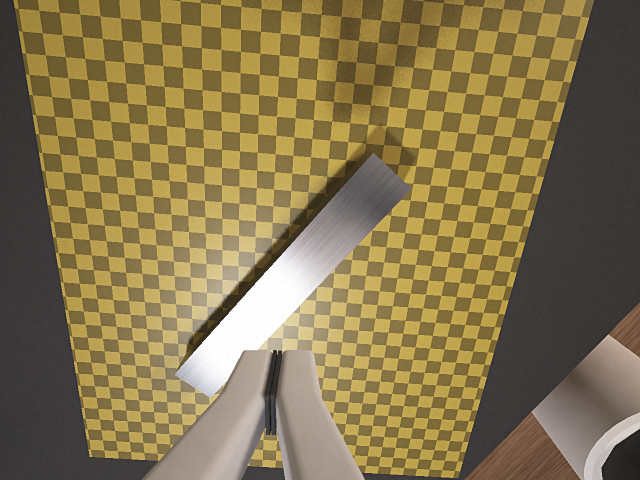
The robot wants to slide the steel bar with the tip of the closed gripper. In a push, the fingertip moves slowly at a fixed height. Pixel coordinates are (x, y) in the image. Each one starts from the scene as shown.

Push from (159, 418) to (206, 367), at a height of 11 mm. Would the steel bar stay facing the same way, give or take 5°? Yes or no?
Yes

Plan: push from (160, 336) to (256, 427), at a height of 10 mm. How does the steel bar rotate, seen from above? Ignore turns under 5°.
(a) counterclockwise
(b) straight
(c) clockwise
a

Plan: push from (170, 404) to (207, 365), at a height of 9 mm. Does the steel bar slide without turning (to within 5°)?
Yes.

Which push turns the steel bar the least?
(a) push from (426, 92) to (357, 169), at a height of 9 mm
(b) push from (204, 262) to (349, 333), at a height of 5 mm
(a)

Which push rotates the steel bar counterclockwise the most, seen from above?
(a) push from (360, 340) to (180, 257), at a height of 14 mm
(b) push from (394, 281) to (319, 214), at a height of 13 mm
(b)
